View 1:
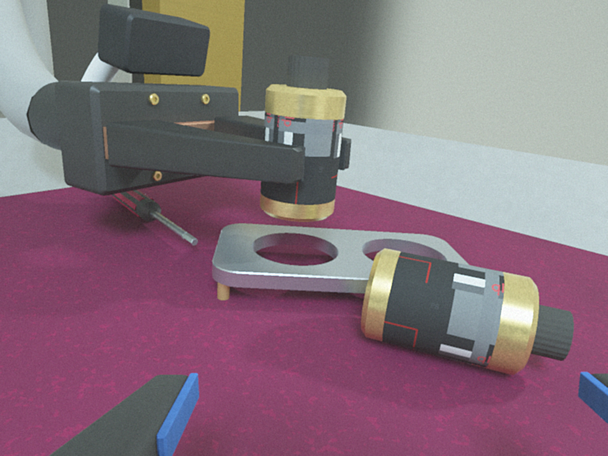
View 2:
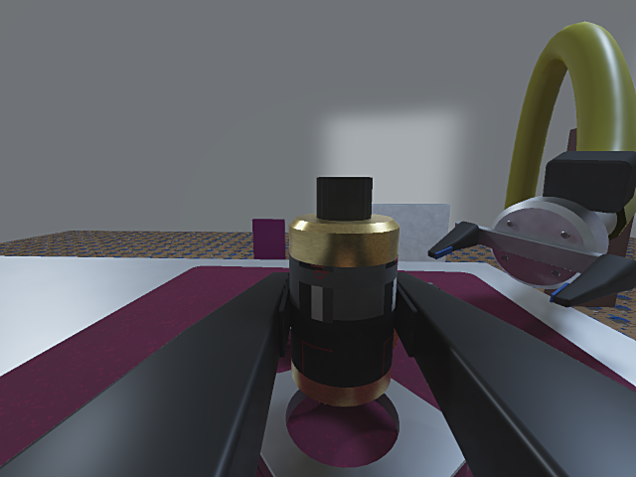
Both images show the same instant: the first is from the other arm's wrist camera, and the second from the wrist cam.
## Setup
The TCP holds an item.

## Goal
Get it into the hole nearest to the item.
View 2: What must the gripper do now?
It's lined up and straight, so slide it straight in.
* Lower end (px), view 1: (296, 211)
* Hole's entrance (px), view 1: (295, 247)
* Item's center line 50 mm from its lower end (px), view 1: (305, 97)
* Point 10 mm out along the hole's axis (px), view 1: (297, 227)
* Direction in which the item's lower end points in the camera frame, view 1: [-0.09, 0.94, 0.33]
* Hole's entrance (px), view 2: (341, 412)
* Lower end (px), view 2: (340, 373)
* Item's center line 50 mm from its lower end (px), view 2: (343, 229)
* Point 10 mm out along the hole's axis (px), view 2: (342, 388)
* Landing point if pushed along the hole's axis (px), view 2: (339, 416)
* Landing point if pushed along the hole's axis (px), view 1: (293, 246)
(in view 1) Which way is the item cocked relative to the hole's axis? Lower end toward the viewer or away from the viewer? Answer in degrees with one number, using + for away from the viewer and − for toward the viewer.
0
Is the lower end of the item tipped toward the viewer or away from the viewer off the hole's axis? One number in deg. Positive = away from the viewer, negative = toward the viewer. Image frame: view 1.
0
